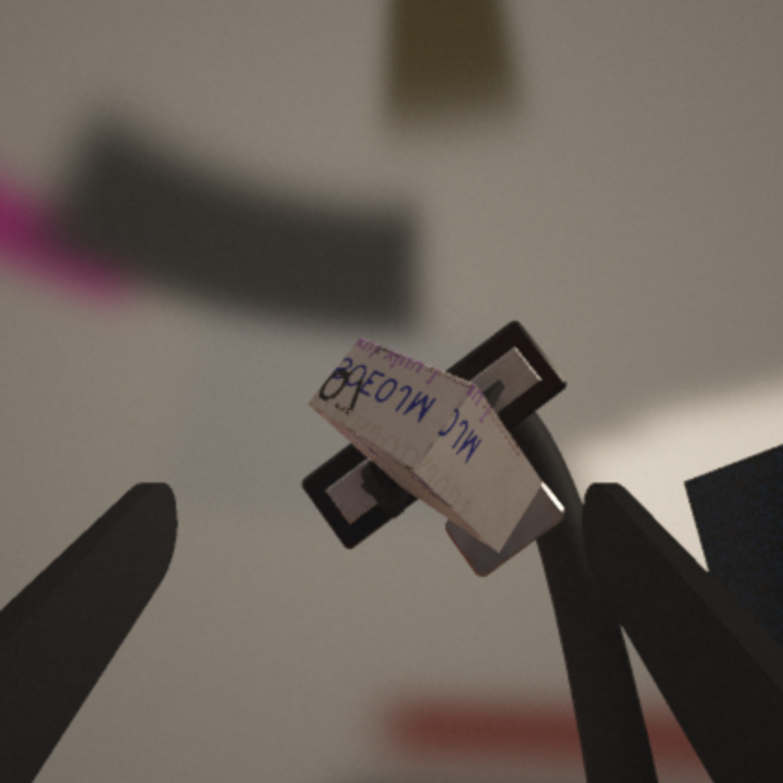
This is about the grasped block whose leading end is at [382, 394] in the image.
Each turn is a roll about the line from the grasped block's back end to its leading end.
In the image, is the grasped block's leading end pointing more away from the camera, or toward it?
toward

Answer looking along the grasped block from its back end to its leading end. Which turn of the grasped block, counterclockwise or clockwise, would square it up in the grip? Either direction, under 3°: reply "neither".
counterclockwise

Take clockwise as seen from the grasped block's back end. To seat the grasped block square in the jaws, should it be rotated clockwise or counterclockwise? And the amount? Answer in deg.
counterclockwise, 22°
